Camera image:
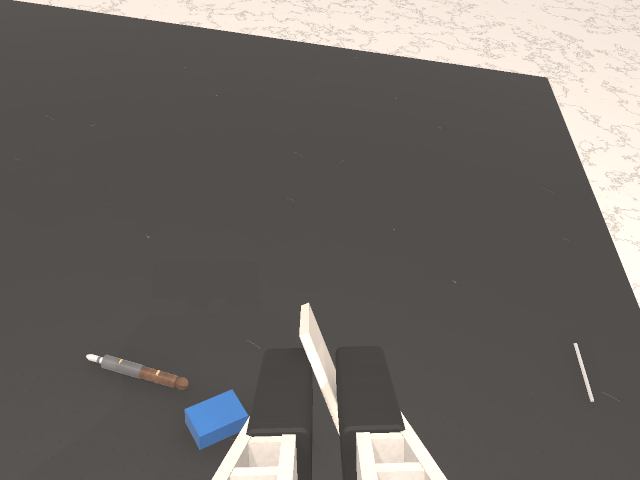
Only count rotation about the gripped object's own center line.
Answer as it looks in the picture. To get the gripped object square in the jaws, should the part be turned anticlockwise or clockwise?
Clockwise
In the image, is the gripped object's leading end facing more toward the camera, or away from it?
Away
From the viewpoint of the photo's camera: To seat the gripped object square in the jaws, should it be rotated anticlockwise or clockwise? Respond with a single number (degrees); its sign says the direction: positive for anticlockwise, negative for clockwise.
-20
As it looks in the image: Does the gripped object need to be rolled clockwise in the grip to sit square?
Yes
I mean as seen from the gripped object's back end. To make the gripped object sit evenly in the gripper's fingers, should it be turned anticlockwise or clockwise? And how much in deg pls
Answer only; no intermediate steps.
20° clockwise
